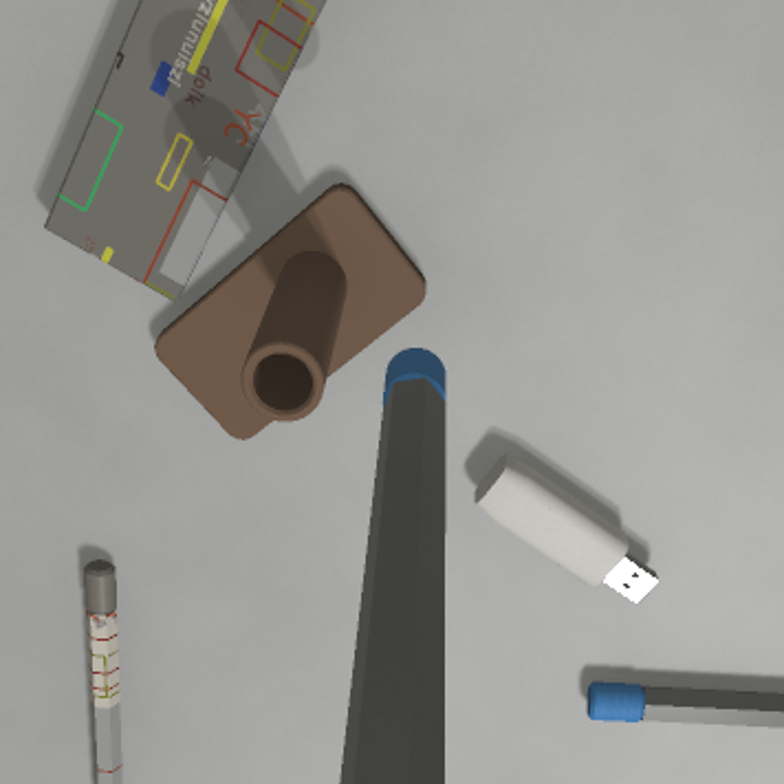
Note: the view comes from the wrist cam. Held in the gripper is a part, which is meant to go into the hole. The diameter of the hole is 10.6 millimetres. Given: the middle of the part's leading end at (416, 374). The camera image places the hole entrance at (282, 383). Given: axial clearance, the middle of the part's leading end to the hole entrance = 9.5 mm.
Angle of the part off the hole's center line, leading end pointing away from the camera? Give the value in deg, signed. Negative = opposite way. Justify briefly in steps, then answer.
If it were straight, the part would be seen about 20° from end-on
It's seen about 20° from end-on
Its tail end leans 20 - 20 = 0°
Answer: 0
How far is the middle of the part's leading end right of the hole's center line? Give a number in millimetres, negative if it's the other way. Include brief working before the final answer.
Leading end at (416, 374), hole at (282, 383)
Gap along the axis ≈ 9.5 mm
Pushed straight in, it lands at (417, 355)
Its miss has a component of 127.3 px right
Scale that way ≈ 5.73 px/mm
Offset = 127.3 / 5.73 = 22.2 mm
Answer: 22.2
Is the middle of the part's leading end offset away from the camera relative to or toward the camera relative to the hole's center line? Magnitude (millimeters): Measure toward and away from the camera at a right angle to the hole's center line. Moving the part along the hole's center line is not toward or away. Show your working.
Leading end at (416, 374), hole at (282, 383)
Gap along the axis ≈ 9.5 mm
Pushed straight in, it lands at (417, 355)
Its miss has a component of 56.2 px toward the camera
Scale that way ≈ 5.45 px/mm
Offset = 56.2 / 5.45 = 10.3 mm
Answer: toward, 10.3 mm
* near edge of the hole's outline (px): (287, 355)
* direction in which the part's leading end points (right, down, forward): [0.00, -0.55, 0.84]
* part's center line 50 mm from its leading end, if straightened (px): (407, 504)
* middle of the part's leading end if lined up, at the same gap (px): (276, 403)
